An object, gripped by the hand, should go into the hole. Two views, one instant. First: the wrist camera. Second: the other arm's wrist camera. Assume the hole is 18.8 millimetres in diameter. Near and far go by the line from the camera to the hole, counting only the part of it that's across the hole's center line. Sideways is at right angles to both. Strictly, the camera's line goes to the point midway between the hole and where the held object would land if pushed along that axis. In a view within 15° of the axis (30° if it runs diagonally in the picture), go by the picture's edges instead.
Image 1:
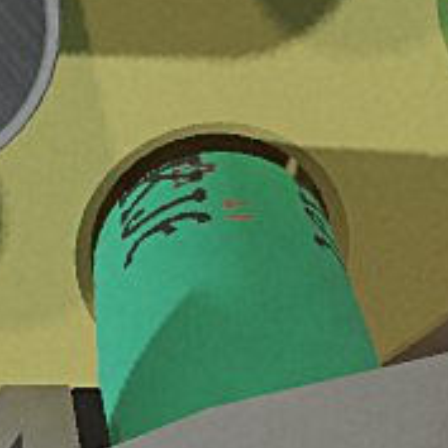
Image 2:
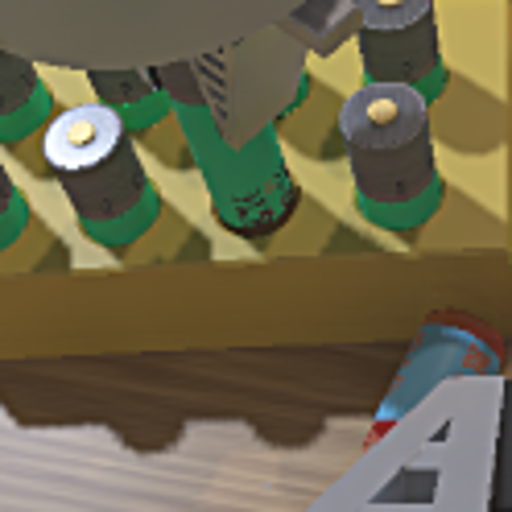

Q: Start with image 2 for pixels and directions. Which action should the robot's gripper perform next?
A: It's lined up and straight, so slide it straight in.
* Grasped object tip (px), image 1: (213, 265)
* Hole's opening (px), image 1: (211, 255)
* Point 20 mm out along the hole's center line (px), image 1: (235, 369)
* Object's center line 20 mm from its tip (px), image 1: (236, 385)
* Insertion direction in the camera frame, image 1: [0.05, -0.52, 0.85]
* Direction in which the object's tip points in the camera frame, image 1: [0.06, -0.53, 0.85]
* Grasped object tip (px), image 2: (254, 194)
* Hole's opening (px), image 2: (255, 199)
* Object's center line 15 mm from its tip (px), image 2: (239, 156)
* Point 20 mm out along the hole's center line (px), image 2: (237, 147)
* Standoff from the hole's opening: 1.9 mm
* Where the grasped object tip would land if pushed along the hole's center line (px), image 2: (255, 199)
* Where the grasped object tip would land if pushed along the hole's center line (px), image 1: (211, 255)
